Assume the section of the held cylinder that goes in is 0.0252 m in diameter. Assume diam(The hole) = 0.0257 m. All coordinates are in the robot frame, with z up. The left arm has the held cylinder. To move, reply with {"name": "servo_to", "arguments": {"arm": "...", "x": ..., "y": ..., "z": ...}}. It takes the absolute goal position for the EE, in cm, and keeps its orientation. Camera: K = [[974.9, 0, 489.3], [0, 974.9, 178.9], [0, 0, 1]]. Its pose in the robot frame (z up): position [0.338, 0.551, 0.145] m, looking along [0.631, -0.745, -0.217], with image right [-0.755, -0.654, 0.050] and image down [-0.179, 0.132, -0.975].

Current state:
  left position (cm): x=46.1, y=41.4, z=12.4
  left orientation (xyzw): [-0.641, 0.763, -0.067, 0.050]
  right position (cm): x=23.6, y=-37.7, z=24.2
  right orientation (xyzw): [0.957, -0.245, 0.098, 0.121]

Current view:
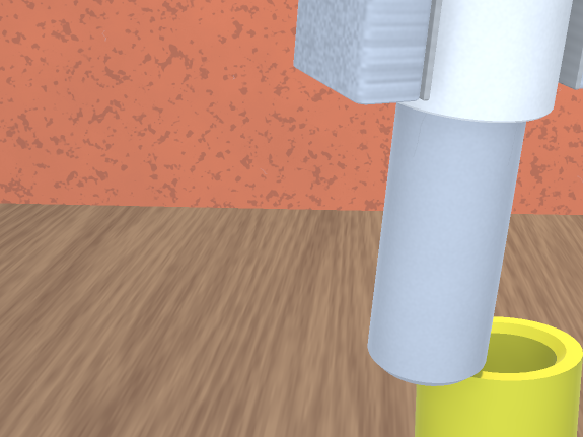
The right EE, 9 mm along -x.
{"name": "servo_to", "arguments": {"arm": "right", "x": 22.7, "y": -37.7, "z": 24.2}}

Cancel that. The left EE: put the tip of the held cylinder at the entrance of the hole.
{"name": "servo_to", "arguments": {"arm": "left", "x": 45.8, "y": 39.4, "z": 12.2}}
